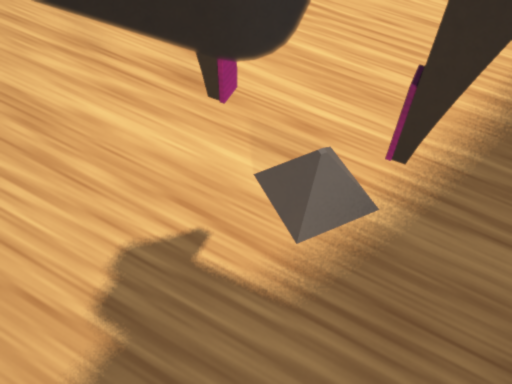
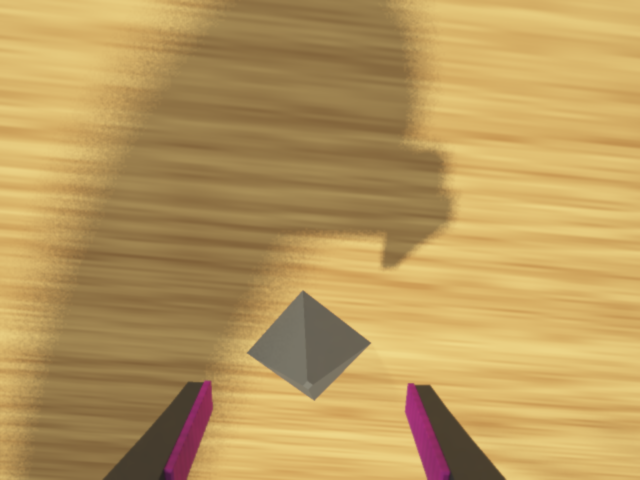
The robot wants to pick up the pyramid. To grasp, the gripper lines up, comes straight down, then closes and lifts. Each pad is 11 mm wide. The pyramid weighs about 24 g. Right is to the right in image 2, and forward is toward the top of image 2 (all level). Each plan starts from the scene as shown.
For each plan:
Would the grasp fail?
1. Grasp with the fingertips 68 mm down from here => Yes.
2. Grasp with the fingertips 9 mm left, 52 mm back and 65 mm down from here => Yes.
